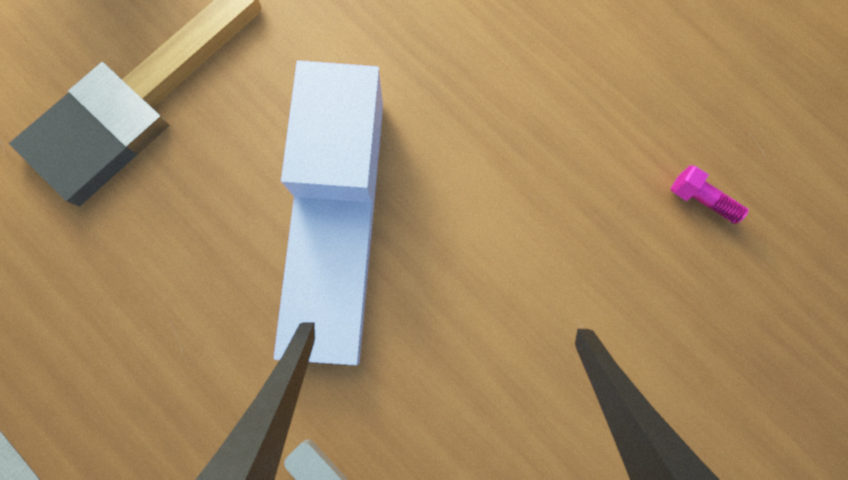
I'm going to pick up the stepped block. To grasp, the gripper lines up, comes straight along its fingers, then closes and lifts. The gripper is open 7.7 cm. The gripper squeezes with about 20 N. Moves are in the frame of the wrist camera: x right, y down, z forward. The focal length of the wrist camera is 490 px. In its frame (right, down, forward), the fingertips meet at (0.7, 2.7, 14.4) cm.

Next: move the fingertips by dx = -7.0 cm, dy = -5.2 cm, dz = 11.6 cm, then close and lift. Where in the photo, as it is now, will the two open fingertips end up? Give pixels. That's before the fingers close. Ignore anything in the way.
(231, 192) and (376, 196)

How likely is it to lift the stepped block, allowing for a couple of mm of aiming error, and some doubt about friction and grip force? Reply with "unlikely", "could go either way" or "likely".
unlikely

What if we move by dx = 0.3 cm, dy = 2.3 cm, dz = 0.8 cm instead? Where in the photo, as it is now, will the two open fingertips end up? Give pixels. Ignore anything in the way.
(330, 398) and (578, 404)

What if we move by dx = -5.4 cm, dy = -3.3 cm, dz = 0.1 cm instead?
(132, 218) and (392, 225)
